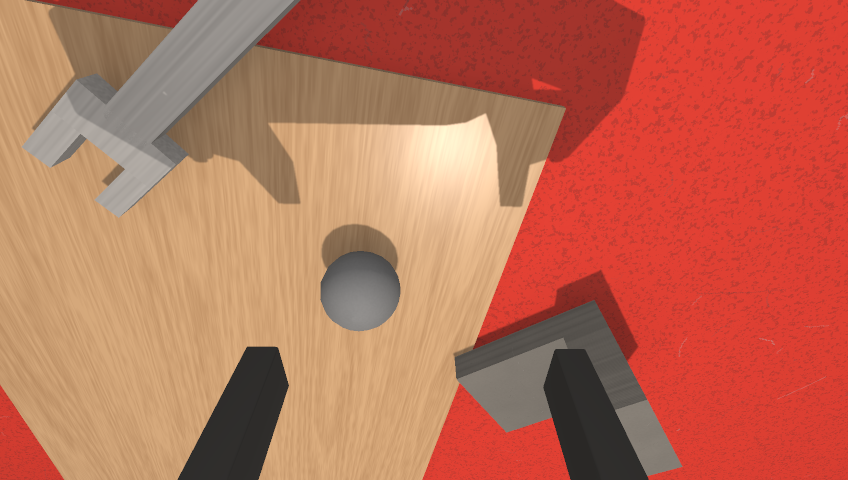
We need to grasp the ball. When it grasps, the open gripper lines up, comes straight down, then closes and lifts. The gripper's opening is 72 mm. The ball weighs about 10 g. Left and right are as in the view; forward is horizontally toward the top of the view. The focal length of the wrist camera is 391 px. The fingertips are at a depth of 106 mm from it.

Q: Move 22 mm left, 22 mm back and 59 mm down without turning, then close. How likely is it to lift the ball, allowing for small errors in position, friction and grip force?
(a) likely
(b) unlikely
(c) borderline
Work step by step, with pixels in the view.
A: Open fingertips: [281, 286] and [450, 287]
Their height above the table: 8 mm
Way in: clear.
The fingers overlap it by 24 mm from their tips.
Width at the pads: 31 mm
Once gripped, the pads press on it head-on.
Weight: about 10 g
Center of mass: [360, 290], 5 mm horizontally from the middle of where it's gripped
The pads can hold that.
Answer: a

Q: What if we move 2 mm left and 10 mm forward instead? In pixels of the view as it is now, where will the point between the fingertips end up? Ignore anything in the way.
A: [409, 342]

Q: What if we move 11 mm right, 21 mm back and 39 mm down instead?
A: [446, 319]

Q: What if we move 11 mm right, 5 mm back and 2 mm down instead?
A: [456, 373]

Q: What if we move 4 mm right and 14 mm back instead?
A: [430, 398]
